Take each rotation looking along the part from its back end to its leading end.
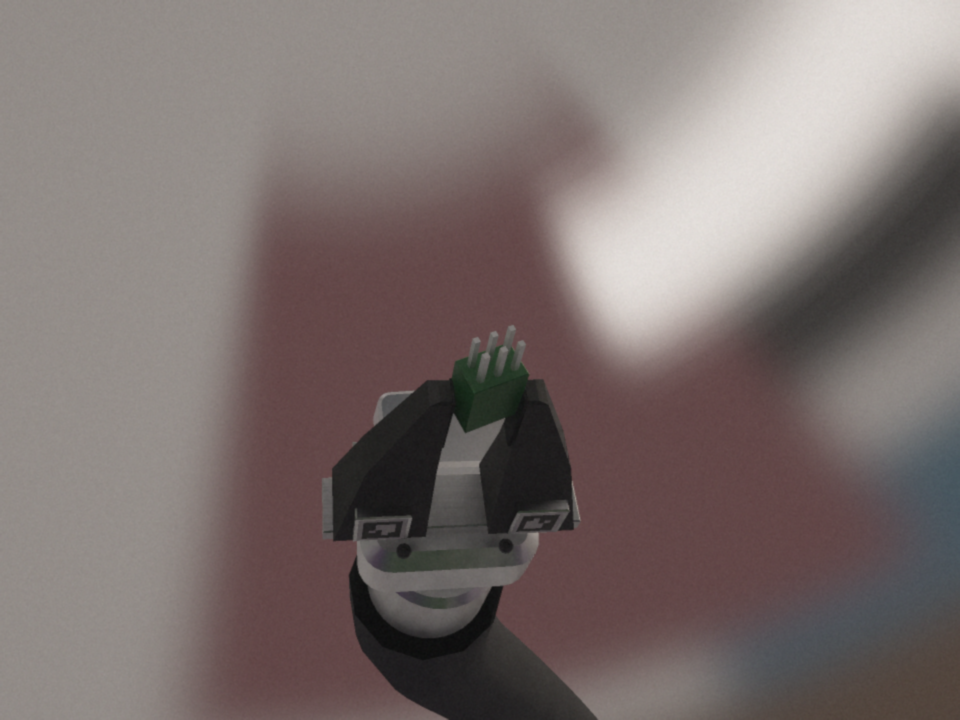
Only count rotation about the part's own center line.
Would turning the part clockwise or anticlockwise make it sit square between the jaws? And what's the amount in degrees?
21° anticlockwise
